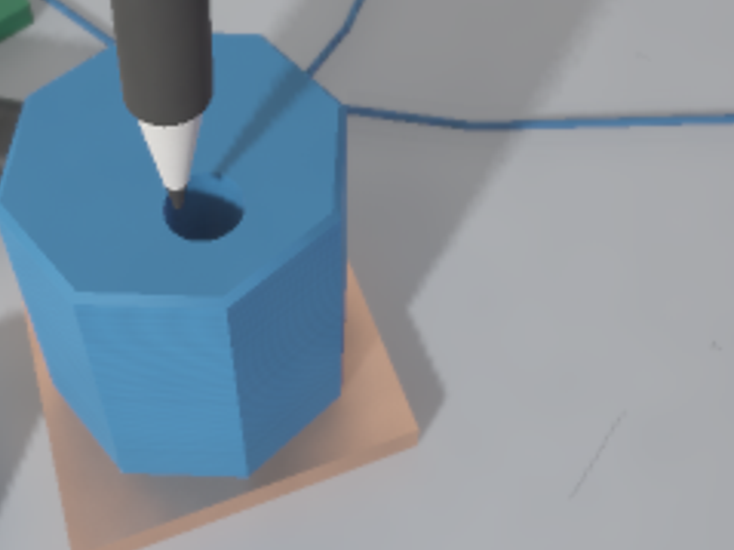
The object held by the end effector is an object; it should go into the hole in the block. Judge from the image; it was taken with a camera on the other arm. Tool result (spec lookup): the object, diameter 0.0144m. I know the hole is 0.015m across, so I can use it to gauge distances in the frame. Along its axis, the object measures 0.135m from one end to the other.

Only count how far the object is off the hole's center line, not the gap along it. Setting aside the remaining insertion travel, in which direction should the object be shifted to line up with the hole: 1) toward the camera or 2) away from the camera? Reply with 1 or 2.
2

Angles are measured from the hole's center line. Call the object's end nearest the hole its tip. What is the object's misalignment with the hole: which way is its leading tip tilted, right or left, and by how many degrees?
Left, 2 degrees

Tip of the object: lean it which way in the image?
Right

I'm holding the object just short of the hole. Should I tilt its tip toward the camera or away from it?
Toward the camera.

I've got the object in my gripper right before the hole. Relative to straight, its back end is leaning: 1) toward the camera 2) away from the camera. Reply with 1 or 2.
1

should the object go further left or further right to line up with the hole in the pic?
further right

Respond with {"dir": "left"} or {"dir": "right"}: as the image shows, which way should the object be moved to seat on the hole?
{"dir": "right"}

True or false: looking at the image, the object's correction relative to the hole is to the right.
True
